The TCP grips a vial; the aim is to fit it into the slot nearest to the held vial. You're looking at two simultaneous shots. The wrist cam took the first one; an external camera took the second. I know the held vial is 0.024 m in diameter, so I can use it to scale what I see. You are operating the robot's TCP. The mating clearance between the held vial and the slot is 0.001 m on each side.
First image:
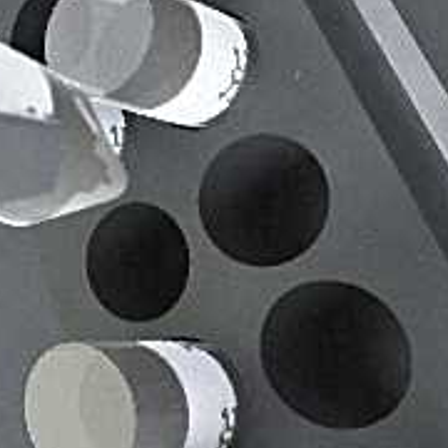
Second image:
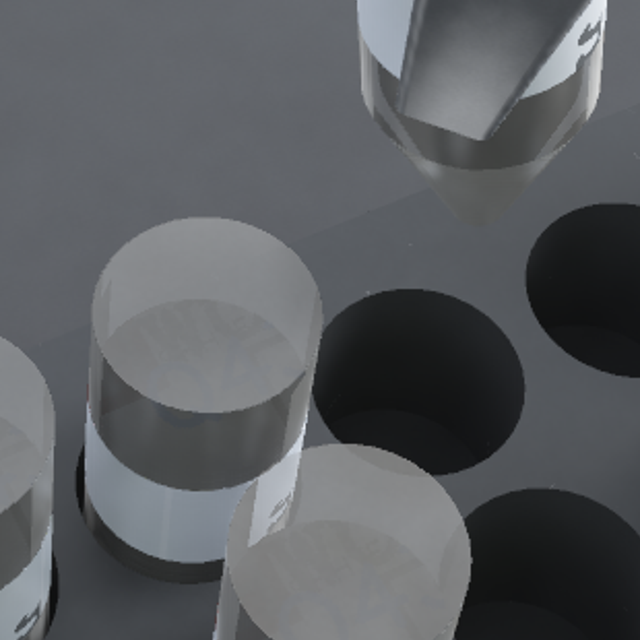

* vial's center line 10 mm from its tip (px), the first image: (75, 167)
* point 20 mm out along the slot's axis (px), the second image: (439, 287)
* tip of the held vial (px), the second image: (478, 202)
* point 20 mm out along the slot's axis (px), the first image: (203, 189)
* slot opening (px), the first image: (260, 199)
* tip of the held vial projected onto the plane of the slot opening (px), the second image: (427, 407)
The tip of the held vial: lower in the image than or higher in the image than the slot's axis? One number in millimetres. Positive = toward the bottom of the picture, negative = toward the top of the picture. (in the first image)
1.5
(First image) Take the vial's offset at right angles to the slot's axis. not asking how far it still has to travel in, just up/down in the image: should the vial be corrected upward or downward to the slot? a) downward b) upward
b
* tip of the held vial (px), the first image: (111, 181)
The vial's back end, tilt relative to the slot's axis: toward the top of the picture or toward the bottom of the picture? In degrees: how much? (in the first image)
up, 8°
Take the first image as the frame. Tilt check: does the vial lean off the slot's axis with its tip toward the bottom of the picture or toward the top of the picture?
down
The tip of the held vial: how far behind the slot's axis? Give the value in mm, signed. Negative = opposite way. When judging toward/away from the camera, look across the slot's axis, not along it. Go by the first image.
3.5
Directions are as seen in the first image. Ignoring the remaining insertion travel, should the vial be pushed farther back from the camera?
No.
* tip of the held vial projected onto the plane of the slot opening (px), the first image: (241, 204)
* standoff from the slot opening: 41.9 mm
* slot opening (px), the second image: (418, 379)
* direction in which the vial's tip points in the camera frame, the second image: [0.01, 0.67, 0.74]
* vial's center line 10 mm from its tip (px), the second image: (479, 145)
